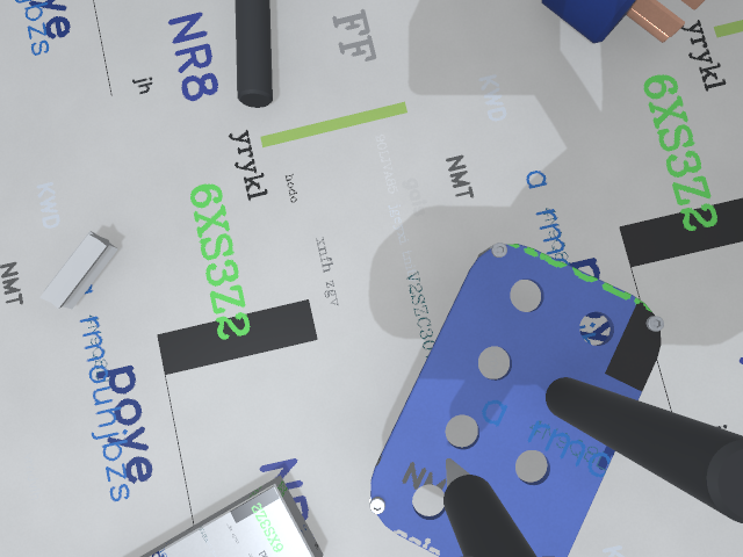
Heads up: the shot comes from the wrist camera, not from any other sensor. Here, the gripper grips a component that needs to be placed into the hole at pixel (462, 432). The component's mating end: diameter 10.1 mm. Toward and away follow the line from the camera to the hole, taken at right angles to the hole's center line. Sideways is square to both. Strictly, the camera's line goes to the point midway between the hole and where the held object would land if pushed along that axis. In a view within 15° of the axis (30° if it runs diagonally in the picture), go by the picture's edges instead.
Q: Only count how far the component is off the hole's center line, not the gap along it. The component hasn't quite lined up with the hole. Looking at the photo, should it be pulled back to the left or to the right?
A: It should be pulled back to the right.
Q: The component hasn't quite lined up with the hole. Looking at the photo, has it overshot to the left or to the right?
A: It has overshot to the left.
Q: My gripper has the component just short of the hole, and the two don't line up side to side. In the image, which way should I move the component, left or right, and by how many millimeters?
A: Right, 8 mm
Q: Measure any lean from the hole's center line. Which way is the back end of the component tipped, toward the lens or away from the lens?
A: Away from the lens
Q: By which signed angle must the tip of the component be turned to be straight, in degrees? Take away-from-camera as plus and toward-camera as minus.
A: +7°
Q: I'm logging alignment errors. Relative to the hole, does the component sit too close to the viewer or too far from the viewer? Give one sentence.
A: It sits too far from the viewer.
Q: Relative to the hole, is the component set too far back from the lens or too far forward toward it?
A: Too far back from the lens, 3 mm.
